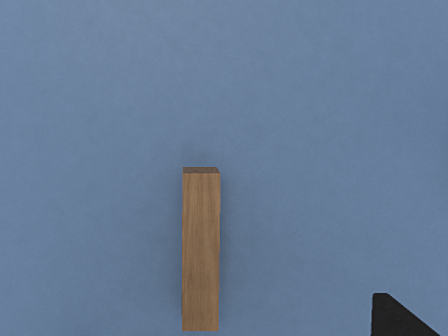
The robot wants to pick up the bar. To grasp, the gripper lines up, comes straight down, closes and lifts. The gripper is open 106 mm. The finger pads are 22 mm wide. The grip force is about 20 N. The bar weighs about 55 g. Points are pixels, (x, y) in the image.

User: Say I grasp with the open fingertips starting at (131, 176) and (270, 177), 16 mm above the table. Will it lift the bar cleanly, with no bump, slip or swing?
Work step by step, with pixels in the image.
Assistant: Way in: clear.
The fingers overlap it by 12 mm from their tips.
Width at the pads: 26 mm
Once gripped, the pads press on it head-on.
Weight: about 55 g
Center of mass: (199, 246), 55 mm horizontally from the middle of where it's gripped
The pads can hold that.
Answer: Yes.
